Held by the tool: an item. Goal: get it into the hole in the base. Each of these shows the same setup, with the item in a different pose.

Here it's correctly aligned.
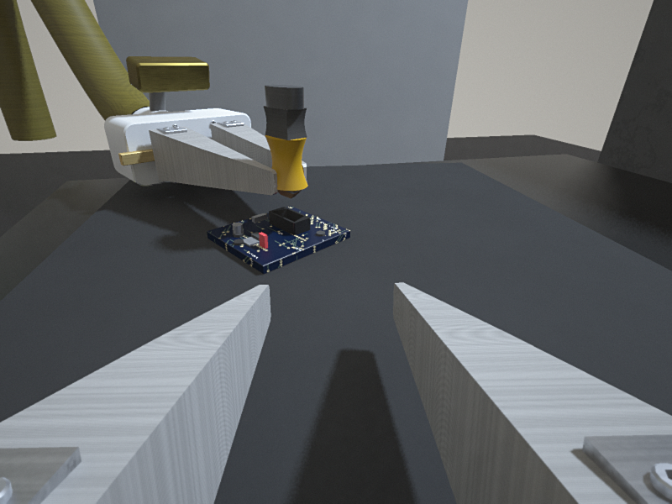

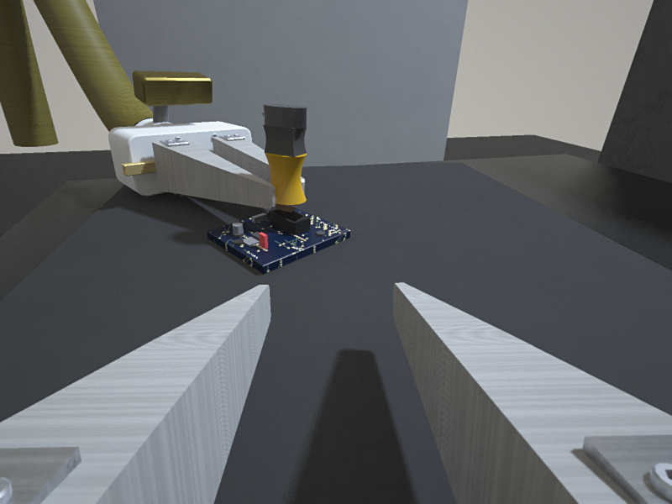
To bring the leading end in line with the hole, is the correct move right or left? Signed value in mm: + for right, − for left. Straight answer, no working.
1.8
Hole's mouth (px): (289, 214)

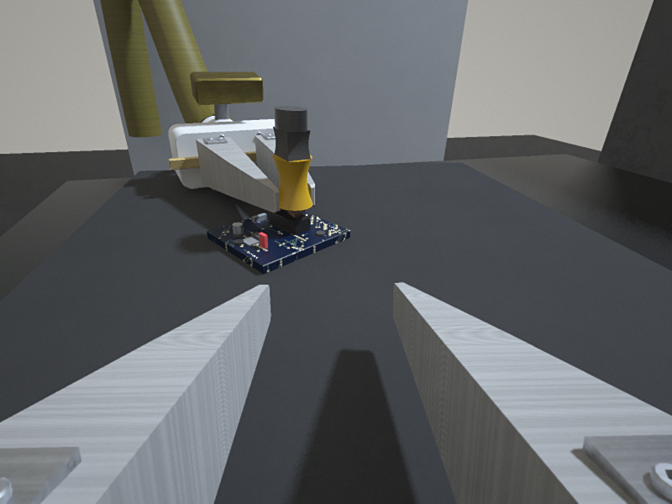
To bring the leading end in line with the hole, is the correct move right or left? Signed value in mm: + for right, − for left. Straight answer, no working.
-3.6
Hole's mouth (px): (289, 214)

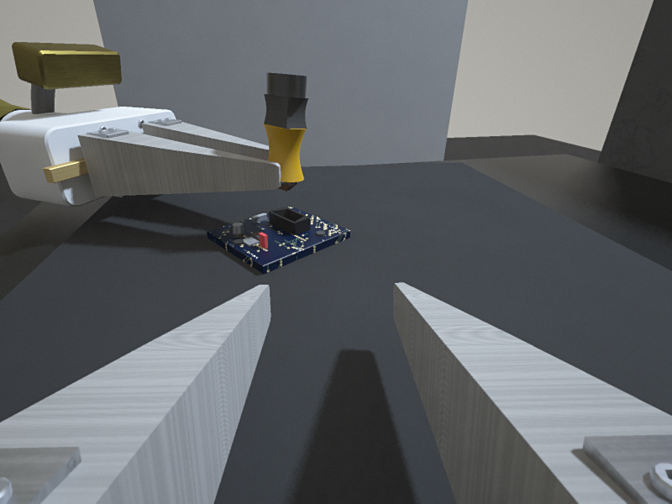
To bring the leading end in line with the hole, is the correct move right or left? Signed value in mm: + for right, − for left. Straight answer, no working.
3.2
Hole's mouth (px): (289, 214)
